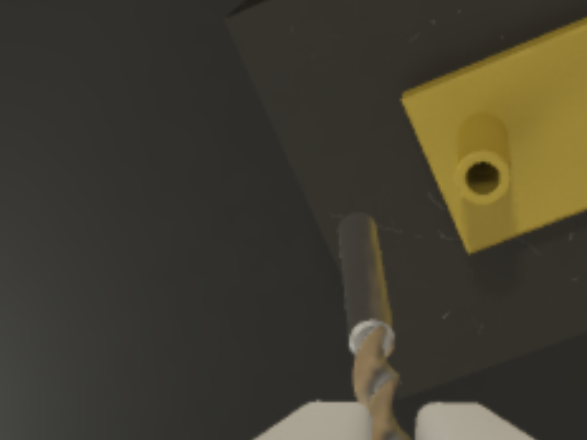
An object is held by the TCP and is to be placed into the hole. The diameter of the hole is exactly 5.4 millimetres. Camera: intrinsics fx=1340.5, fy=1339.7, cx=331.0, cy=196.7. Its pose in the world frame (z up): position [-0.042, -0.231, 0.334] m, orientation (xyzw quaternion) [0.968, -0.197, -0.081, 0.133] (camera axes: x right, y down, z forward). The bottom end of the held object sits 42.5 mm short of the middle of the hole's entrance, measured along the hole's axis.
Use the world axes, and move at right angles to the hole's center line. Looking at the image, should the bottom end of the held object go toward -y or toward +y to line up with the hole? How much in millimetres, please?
-y, 11.3 mm
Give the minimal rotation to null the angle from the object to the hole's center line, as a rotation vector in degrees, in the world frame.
[-6, -6, 0]
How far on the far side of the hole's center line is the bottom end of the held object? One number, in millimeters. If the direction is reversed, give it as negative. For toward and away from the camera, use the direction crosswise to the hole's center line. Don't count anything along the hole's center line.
-3.4
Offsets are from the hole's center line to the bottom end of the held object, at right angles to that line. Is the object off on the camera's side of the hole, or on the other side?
the camera's side
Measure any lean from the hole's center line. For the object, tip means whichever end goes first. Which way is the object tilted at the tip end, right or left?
Left
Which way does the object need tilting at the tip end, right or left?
Right
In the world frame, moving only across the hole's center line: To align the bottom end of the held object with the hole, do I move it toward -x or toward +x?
+x
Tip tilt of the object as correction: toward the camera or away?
As correction, the tip should be tilted 2° away from the camera.
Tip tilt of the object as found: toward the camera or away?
As found, the tip is tilted 2° toward the camera.
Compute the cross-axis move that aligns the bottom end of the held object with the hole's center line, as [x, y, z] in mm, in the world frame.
[13.0, -11.3, 0.0]
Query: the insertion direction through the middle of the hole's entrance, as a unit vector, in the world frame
[0.00, 0.00, -1.00]
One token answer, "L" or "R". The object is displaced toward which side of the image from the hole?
L
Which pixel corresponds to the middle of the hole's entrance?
[483, 179]
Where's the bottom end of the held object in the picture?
[357, 228]
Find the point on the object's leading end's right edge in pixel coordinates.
[372, 229]
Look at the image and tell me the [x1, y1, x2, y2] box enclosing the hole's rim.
[466, 162, 500, 195]
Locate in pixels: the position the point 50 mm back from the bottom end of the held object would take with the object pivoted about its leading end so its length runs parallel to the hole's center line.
[311, 395]
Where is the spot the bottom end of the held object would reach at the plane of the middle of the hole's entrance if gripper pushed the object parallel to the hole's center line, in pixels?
[380, 145]
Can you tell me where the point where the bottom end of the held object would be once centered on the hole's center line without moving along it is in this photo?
[484, 270]
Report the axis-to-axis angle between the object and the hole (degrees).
8 degrees
